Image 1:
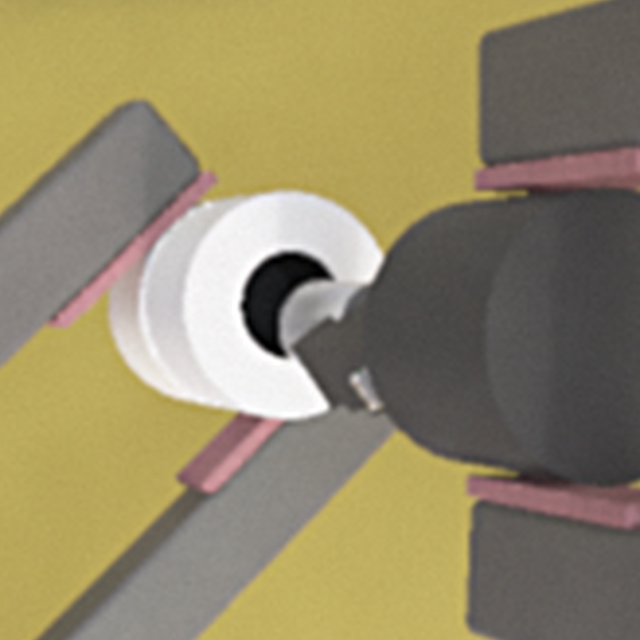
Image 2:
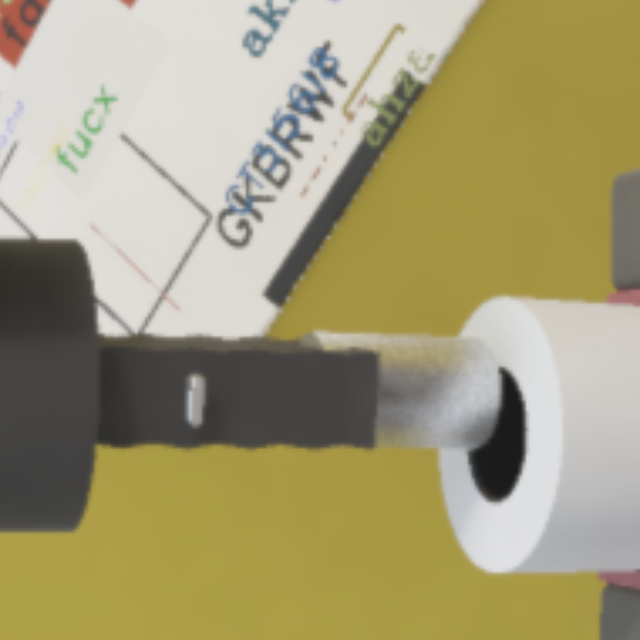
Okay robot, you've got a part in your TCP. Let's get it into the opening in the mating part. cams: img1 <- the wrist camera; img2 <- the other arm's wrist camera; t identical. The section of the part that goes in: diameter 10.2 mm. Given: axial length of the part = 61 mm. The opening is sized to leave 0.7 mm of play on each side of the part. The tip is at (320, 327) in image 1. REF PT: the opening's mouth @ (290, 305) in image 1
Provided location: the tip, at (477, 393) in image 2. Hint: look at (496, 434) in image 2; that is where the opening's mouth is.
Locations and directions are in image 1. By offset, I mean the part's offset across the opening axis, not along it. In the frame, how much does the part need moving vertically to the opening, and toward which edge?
2.3 mm, toward the top edge

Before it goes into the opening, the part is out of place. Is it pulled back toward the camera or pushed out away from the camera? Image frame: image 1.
Pushed out

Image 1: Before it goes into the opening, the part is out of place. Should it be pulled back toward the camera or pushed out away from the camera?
Pulled back

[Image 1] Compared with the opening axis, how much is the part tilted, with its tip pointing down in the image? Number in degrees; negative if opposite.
+1.0

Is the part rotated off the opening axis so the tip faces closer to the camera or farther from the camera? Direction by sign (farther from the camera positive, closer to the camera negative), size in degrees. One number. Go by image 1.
+0.2
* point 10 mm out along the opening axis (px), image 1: (326, 306)
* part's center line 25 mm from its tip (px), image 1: (420, 330)
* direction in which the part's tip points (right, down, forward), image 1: [-0.23, -0.03, 0.97]
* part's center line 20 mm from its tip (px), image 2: (268, 389)
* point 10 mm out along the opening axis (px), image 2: (395, 432)
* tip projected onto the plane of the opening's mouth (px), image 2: (494, 393)
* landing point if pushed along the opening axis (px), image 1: (314, 326)
